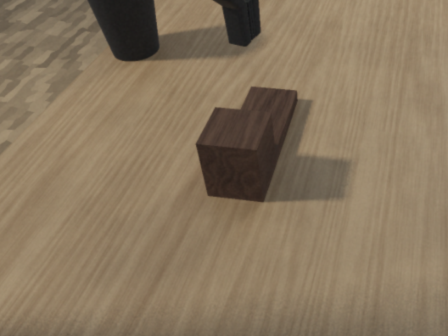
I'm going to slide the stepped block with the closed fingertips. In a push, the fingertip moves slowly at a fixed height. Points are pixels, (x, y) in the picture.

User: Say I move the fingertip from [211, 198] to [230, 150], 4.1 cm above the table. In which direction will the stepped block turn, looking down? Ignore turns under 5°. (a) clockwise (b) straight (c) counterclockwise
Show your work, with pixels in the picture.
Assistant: In the picture, it goes mostly up.
The center of mass is at [247, 143]. Projected to the push's height, it's at [245, 124].
The push's line passes through the center of mass.
Pushing up, through the center of mass, slides it with almost no turn.
Answer: b
